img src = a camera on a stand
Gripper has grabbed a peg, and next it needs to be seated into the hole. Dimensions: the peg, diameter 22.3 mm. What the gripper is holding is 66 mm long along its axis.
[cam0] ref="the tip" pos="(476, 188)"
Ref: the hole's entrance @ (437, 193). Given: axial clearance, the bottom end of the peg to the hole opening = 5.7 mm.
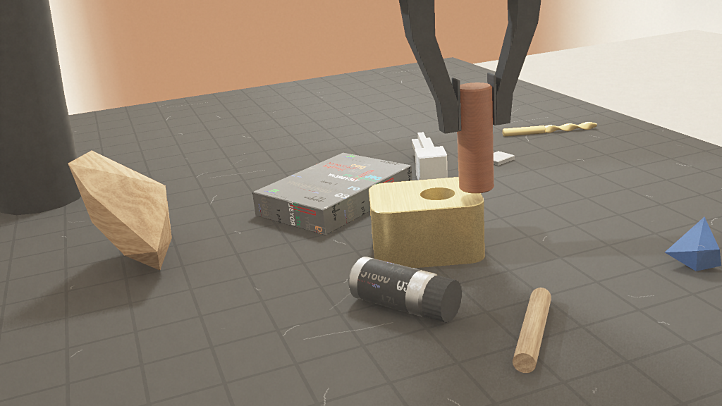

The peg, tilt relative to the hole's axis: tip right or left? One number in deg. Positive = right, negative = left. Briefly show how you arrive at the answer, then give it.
Tip at (476, 188)
50 mm back along its center line: (474, 112)
If it were straight, that would be at (475, 112)
The difference has a component of 0.7 px left
At about 1.63 px/mm, that's 0.7 / 1.63 = 0.4 mm
Its top leans asin(0.4 / 50) = 0° that way
Answer: 0
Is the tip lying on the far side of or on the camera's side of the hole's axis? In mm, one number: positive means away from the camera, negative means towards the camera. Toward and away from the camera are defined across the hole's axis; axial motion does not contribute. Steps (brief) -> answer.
Tip at (476, 188), hole at (437, 193)
Gap along the axis ≈ 5.7 mm
Pushed straight in, it lands at (476, 196)
Its miss has a component of 3.9 px towards the camera
Scale that way ≈ 0.56 px/mm
Offset = 3.9 / 0.56 = 7.0 mm
Answer: -7.0
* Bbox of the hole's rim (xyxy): [420, 187, 455, 200]
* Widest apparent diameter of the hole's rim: 35 px
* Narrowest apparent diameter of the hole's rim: 13 px
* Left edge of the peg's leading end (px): (460, 188)
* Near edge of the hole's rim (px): (437, 200)
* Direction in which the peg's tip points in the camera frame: [0.08, 0.94, 0.34]
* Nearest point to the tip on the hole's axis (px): (437, 185)
